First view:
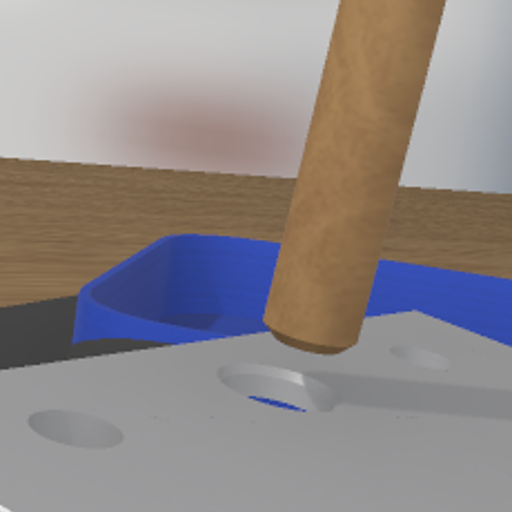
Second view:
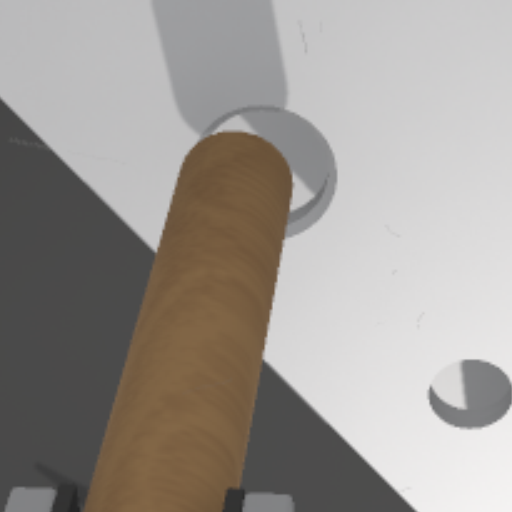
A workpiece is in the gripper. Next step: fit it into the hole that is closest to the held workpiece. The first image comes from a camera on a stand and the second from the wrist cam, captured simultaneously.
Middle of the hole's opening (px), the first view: (280, 386)
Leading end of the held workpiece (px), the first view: (307, 342)
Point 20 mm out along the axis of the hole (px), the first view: (311, 259)
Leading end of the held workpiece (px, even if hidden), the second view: (237, 176)
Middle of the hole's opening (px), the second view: (262, 175)
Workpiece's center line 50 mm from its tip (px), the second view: (186, 399)
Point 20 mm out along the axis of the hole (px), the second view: (246, 252)
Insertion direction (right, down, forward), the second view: [0.15, -0.66, 0.73]
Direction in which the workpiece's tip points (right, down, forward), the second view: [0.15, -0.66, 0.73]
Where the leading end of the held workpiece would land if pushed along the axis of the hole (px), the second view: (243, 152)
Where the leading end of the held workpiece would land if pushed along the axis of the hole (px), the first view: (296, 384)

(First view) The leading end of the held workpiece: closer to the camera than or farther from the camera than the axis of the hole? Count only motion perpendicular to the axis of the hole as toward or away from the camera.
Farther

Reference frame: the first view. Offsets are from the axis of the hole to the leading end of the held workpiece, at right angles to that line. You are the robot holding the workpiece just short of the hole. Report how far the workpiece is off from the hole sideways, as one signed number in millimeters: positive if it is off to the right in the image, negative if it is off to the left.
+2.3 mm

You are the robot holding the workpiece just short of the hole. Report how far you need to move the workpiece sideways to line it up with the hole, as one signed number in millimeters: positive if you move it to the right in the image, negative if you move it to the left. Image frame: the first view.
-2.3 mm
